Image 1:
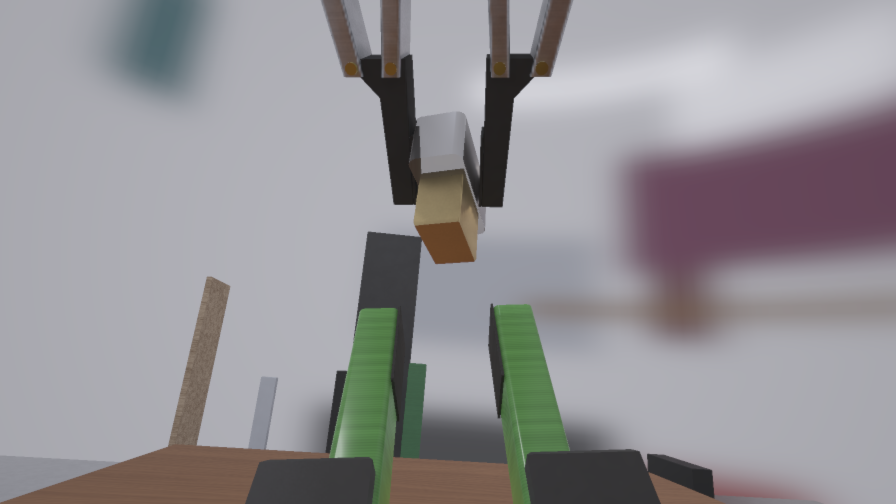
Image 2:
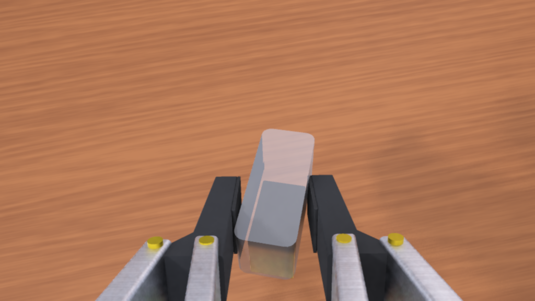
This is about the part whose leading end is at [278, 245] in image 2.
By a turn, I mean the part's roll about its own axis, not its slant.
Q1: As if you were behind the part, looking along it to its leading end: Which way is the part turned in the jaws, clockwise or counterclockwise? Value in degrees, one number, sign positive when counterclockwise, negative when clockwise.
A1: -12
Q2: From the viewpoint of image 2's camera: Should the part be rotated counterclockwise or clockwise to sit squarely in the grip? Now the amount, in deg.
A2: counterclockwise, 12 deg
